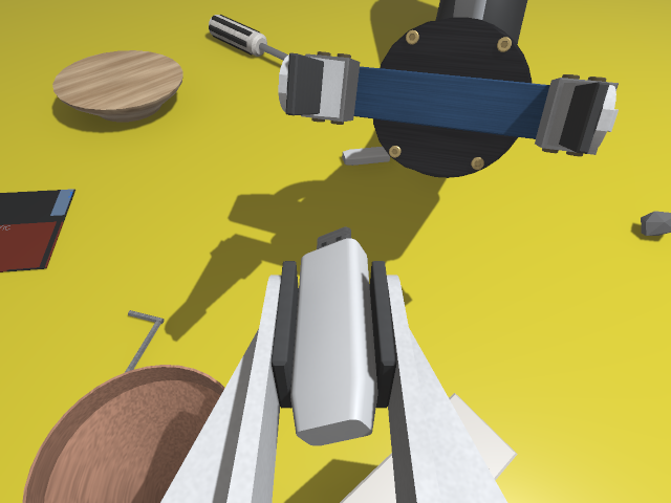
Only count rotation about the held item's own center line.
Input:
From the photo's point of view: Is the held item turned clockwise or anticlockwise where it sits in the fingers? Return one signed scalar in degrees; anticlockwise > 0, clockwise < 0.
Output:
28
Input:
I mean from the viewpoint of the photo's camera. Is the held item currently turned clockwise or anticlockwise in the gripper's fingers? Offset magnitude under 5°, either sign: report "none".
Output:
anticlockwise
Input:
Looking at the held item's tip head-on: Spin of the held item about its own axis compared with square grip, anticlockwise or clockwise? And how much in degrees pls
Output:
28° clockwise
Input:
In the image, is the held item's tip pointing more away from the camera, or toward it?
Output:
away
